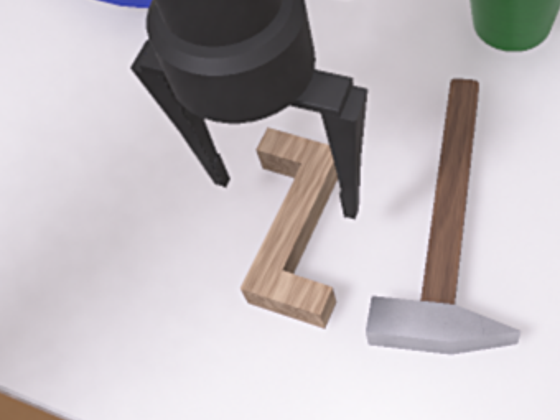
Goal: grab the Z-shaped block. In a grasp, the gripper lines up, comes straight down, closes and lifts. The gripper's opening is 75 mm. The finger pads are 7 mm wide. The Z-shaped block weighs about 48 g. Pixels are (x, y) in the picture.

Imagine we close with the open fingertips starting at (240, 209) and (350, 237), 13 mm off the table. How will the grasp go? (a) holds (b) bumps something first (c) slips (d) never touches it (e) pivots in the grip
a
